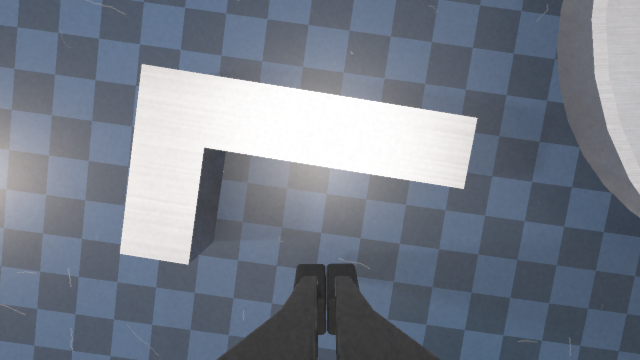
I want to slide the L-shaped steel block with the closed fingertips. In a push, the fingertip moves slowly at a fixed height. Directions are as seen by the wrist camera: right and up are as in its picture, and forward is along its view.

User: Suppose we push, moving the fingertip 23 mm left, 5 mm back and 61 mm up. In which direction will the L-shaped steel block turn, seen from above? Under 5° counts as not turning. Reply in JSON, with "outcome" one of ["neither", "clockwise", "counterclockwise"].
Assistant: {"outcome": "counterclockwise"}

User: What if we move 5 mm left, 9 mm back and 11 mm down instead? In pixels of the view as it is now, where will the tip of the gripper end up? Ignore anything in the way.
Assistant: (309, 323)
